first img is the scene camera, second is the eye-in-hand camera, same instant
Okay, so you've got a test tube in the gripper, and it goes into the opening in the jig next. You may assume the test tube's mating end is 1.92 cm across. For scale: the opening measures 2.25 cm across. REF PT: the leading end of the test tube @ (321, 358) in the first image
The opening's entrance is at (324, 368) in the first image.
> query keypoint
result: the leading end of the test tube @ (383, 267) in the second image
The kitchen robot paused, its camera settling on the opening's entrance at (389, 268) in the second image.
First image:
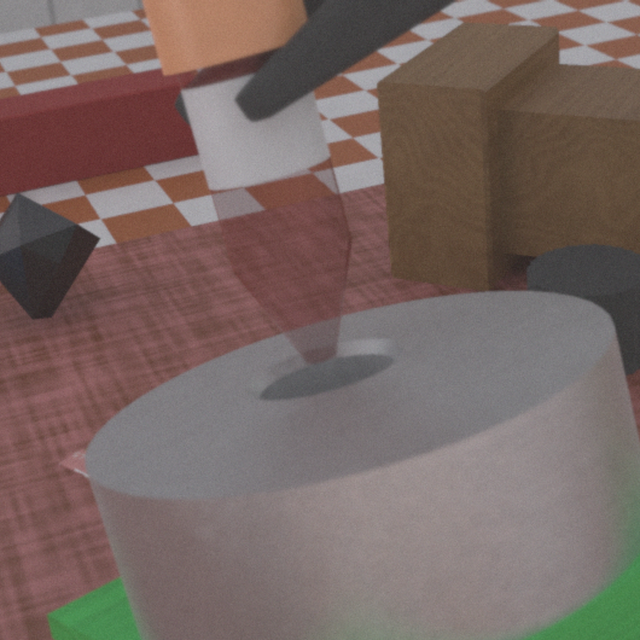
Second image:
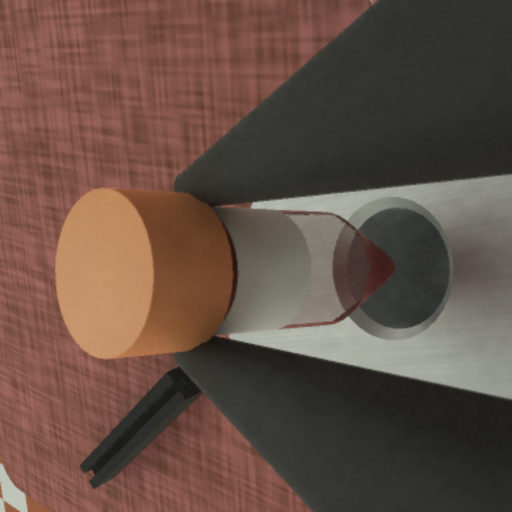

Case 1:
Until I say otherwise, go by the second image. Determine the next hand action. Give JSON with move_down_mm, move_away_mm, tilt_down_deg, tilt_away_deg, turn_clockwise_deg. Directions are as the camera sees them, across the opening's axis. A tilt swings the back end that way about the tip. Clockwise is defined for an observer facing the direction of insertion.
{"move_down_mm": 0.3, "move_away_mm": 0.1, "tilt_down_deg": 0, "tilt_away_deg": 0, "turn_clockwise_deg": 0}
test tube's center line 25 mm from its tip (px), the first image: (279, 208)
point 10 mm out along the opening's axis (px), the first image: (308, 309)
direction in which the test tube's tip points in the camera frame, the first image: [0.25, 0.94, 0.24]
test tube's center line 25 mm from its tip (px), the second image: (290, 269)
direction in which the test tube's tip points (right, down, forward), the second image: [0.78, 0.00, 0.63]
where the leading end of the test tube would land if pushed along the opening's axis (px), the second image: (389, 267)
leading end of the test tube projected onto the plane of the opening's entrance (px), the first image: (323, 367)

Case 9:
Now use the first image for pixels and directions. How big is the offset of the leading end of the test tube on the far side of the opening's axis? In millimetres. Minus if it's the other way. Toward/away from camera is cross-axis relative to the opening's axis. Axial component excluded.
0
